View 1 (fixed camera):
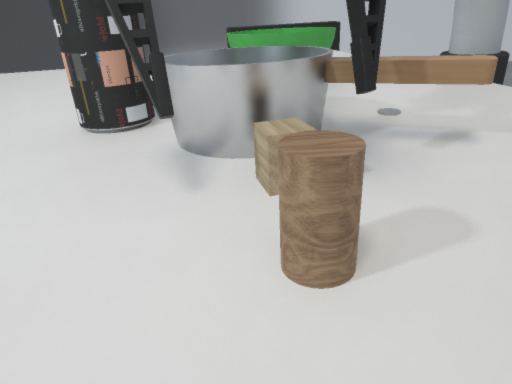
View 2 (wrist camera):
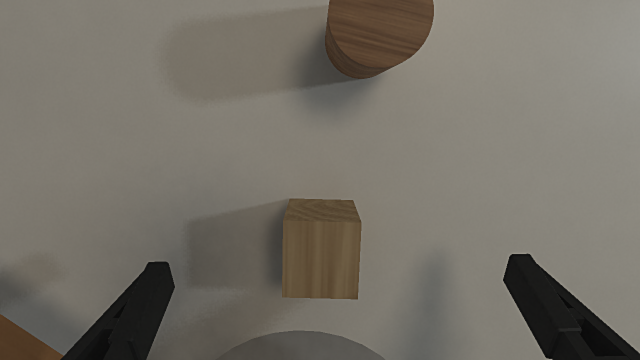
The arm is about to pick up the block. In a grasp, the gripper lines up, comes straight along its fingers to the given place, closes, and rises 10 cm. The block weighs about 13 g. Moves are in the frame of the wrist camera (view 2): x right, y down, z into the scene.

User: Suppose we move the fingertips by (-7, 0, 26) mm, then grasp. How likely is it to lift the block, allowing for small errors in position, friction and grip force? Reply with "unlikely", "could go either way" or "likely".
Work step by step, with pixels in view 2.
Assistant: Open fingertips: (179, 257) and (454, 251)
Their height above the table: 19 mm
Way in: clear.
The fingers overlap it by 16 mm from their tips.
Width at the pads: 25 mm
Once gripped, the pads press on it head-on.
Weight: about 13 g
Center of mass: (320, 244)
The pads can hold that.
Answer: likely
